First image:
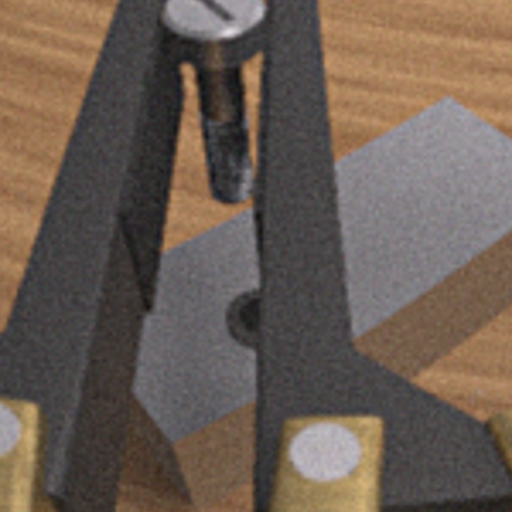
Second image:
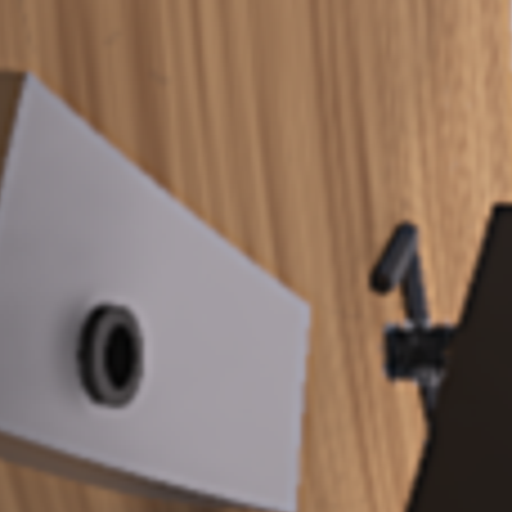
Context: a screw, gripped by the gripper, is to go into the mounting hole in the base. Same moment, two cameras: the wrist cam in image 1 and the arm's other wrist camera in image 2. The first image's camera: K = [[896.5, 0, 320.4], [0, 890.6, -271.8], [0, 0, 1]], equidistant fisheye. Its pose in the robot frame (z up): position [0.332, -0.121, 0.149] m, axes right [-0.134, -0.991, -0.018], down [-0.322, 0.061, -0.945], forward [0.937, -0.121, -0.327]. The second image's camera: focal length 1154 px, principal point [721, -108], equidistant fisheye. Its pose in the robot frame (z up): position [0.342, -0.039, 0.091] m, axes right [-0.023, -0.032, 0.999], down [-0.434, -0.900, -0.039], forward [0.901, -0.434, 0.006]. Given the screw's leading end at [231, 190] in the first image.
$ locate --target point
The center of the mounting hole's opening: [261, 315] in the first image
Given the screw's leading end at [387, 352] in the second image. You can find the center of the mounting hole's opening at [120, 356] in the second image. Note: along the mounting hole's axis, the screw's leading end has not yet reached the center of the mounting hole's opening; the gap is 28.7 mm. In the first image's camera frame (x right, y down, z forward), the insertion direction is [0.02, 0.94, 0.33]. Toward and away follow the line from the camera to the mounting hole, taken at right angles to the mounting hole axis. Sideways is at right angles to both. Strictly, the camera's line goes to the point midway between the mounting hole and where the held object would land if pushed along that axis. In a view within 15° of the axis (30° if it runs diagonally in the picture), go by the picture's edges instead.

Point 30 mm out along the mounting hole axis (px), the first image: [246, 190]
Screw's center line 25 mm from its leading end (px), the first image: [215, 38]
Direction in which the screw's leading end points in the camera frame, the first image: [0.02, 0.96, 0.27]
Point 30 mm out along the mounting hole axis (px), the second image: [403, 377]
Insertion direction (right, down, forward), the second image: [-1.00, 0.04, -0.01]
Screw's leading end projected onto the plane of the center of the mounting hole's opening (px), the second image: [118, 333]
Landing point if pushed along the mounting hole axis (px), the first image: [247, 309]
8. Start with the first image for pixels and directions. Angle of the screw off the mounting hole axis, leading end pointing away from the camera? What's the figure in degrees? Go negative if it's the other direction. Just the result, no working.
-3
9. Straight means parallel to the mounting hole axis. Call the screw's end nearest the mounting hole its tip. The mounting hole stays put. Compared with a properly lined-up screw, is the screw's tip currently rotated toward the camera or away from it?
The tip is rotated 3° toward the camera.
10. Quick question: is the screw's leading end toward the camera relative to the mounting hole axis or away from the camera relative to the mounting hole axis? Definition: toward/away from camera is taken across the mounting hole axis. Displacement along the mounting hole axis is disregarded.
Away
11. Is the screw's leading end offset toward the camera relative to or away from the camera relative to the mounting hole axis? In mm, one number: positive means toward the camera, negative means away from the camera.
-1.4
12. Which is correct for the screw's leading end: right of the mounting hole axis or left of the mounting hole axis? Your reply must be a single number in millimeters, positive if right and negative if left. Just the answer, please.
-1.9
